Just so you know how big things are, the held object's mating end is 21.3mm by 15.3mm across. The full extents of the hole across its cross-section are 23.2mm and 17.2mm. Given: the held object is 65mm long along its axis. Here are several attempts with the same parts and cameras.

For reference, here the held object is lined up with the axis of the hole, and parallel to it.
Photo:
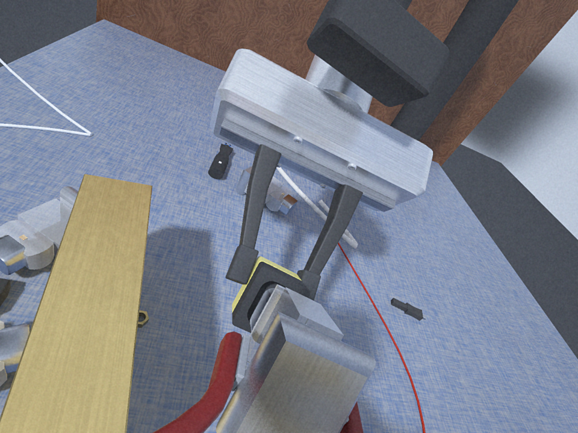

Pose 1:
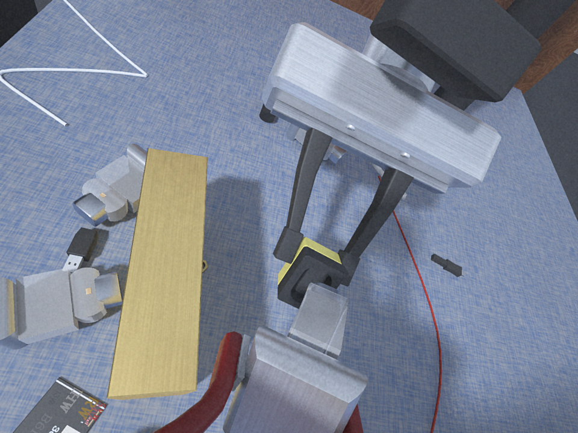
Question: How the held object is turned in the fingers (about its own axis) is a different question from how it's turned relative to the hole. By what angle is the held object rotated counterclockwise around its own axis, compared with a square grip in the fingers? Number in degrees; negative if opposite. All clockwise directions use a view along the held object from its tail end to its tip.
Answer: 12
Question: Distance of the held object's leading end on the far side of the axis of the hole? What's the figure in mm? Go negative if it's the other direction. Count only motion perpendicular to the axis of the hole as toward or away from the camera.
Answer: -7.6
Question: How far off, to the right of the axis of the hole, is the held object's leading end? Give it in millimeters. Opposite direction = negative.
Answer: 3.8
